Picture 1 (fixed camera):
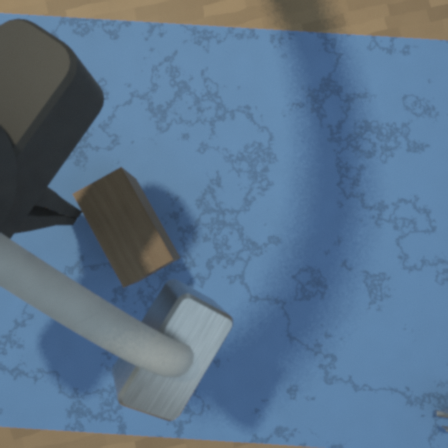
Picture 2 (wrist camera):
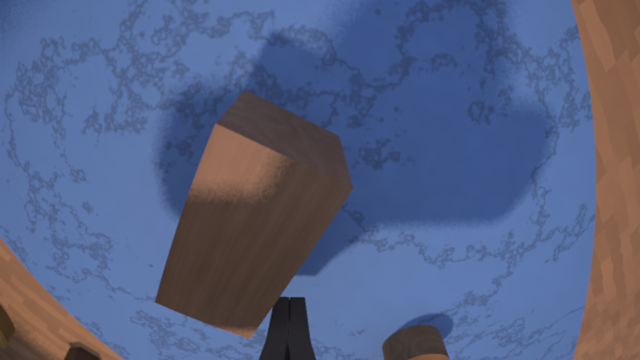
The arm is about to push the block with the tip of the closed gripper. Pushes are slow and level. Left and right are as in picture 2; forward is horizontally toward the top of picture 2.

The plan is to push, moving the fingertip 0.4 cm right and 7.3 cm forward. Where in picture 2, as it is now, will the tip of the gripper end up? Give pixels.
[292, 161]

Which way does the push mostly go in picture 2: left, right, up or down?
up

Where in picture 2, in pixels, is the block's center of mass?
[244, 220]

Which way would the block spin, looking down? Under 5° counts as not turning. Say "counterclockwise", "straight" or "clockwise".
counterclockwise

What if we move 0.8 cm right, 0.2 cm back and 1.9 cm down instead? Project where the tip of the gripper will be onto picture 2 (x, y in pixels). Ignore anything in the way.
[308, 284]

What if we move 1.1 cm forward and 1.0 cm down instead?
[289, 278]

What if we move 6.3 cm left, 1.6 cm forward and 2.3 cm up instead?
[132, 320]
